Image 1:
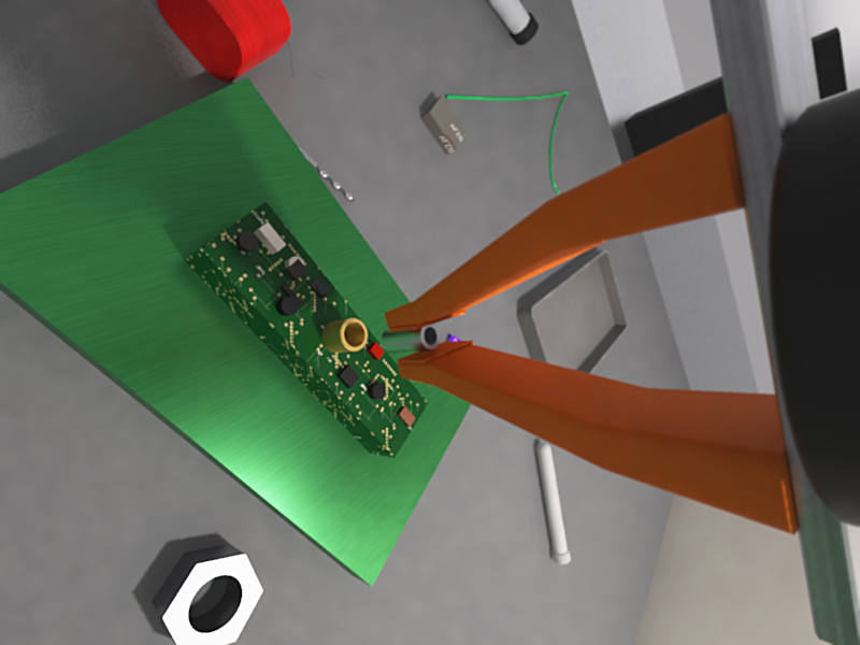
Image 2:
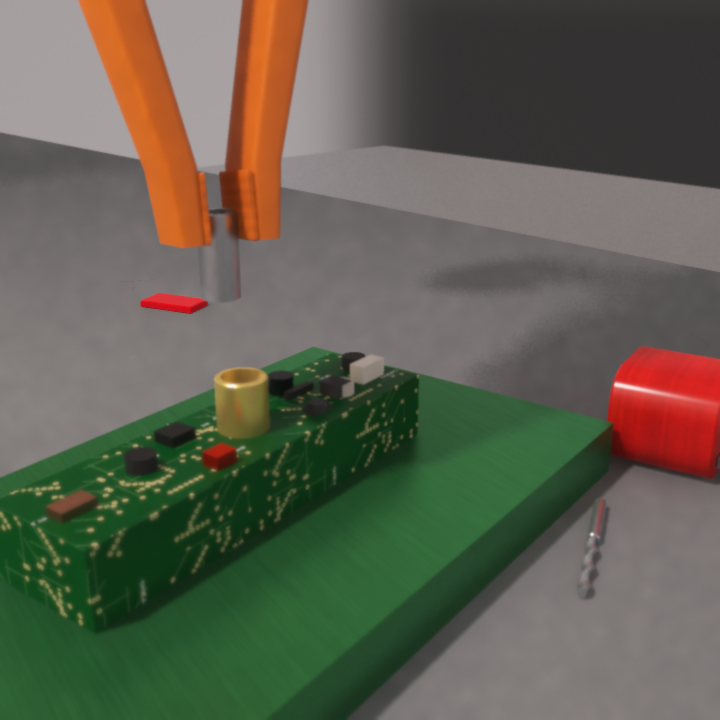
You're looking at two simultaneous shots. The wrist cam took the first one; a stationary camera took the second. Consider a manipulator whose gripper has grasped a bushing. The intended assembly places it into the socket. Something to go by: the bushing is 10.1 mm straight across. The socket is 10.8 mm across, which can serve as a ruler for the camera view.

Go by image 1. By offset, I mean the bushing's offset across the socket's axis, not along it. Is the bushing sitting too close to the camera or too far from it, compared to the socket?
Too far

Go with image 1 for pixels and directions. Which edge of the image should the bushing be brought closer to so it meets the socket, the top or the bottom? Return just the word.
top

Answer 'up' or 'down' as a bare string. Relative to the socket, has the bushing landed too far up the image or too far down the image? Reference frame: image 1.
down
